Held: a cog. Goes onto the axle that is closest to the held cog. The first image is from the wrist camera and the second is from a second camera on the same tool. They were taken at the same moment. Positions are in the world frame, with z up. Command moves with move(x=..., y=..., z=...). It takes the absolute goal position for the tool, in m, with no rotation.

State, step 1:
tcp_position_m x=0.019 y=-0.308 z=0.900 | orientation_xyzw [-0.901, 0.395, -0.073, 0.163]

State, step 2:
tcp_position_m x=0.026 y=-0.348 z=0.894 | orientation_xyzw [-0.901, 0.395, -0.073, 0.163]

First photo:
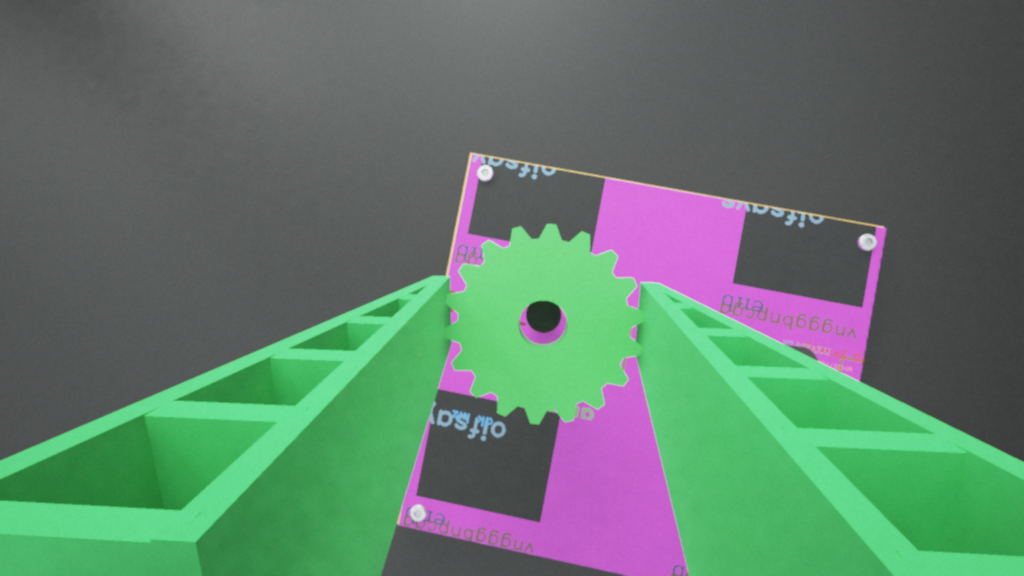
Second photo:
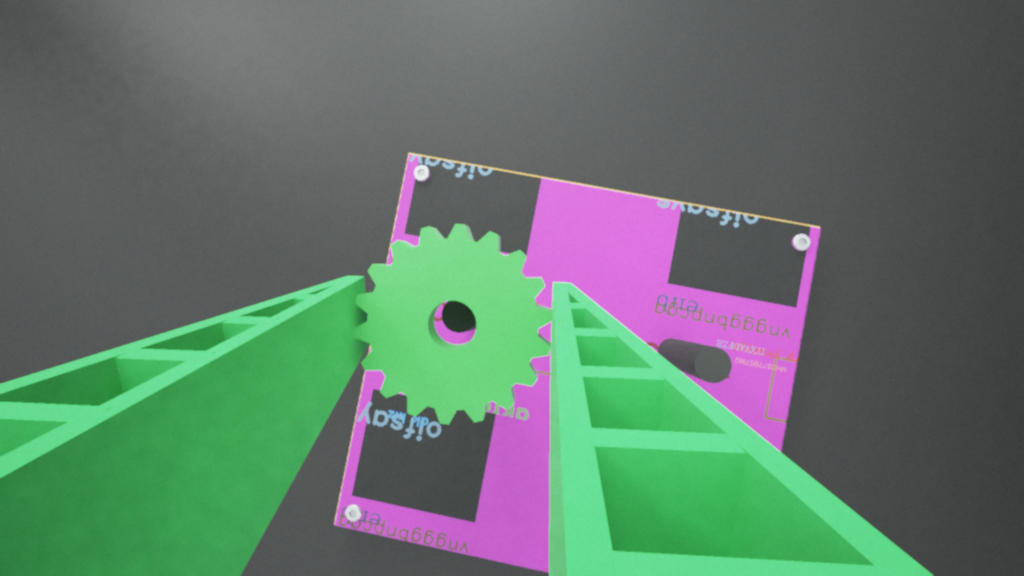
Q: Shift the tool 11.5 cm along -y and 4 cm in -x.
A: move(x=-0.014, y=-0.463, z=0.894)
